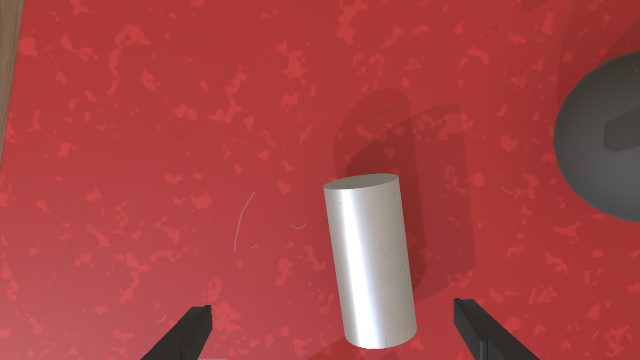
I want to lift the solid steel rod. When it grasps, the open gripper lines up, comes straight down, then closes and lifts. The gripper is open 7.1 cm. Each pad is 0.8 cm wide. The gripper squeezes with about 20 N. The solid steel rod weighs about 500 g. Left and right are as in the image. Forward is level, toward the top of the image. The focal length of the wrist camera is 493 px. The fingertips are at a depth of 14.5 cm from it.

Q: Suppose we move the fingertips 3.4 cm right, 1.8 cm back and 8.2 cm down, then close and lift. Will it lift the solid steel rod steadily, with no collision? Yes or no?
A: Yes

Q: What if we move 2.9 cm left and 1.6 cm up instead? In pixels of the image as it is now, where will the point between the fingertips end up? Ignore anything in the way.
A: (224, 338)

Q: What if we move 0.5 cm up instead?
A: (332, 320)

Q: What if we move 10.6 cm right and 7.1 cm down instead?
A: (574, 244)

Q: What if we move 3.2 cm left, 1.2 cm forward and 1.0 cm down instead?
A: (230, 262)

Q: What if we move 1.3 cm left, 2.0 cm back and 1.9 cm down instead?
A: (293, 344)

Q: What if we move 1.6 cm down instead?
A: (331, 293)

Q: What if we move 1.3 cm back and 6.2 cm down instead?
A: (330, 280)
